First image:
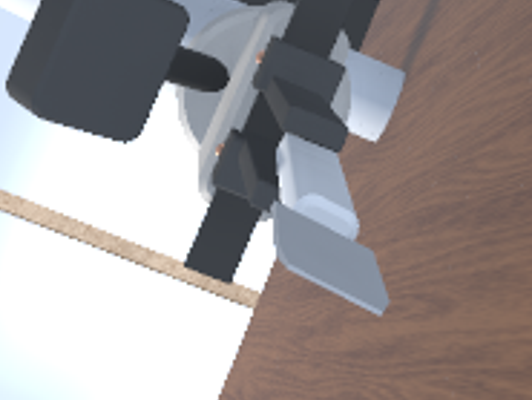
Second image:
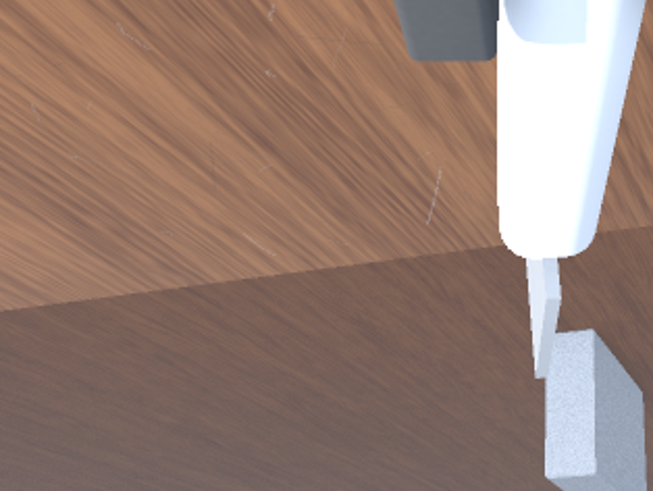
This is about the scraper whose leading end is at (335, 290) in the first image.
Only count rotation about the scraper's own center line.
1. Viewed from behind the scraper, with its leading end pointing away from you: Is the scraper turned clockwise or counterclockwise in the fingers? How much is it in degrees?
6° counterclockwise
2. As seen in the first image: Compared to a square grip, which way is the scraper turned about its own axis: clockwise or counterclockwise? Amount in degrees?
6° clockwise
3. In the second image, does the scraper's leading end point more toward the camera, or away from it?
Away
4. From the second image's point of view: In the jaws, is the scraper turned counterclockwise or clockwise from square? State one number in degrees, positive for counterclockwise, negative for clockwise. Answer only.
+6
